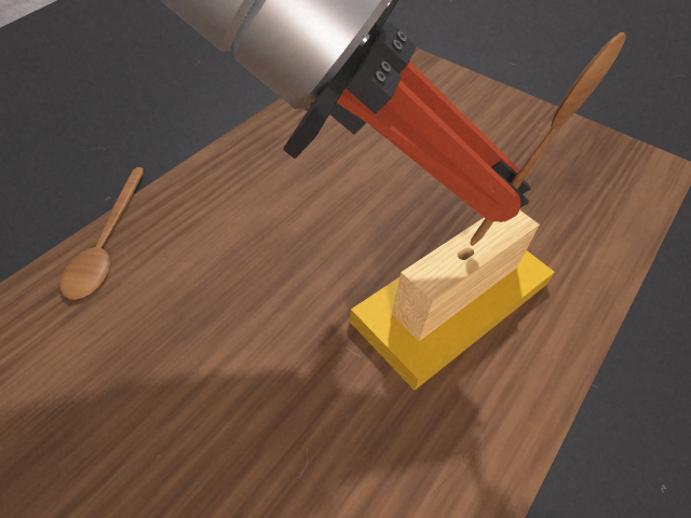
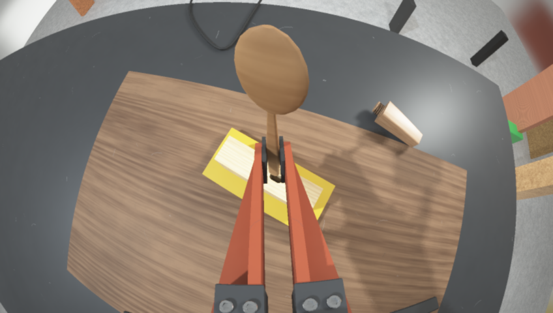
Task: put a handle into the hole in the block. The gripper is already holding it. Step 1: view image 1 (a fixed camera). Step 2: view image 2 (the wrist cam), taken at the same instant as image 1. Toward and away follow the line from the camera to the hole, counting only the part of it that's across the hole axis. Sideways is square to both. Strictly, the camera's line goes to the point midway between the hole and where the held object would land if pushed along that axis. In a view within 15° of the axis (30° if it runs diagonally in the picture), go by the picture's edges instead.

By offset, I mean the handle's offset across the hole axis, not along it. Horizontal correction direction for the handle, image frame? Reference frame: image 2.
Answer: right
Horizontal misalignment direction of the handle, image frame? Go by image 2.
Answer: left
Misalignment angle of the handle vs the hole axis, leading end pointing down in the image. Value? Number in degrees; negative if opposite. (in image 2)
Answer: +10
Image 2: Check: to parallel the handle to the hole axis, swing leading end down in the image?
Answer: no
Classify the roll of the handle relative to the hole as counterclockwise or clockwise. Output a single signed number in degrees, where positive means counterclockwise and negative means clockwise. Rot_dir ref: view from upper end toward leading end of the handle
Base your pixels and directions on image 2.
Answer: +6
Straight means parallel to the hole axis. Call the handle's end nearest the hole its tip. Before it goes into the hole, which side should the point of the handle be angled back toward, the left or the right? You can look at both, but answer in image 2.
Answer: It should be angled back toward the left.
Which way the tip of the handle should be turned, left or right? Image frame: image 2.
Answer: It should be turned to the left.
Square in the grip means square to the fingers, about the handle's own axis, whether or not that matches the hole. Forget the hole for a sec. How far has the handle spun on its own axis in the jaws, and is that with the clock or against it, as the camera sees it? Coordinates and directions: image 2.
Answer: 26 degrees with the clock
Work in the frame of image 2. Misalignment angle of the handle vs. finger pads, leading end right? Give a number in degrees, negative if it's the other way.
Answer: 0
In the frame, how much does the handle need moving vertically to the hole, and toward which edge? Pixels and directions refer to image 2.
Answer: 1.8 mm, toward the bottom edge
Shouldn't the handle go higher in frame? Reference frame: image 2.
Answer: No
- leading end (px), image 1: (473, 242)
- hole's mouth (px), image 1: (465, 253)
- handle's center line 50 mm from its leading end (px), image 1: (520, 176)
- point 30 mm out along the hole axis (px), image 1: (480, 215)
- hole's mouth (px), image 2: (275, 177)
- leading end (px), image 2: (274, 174)
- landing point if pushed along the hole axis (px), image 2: (273, 175)
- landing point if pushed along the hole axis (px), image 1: (469, 252)
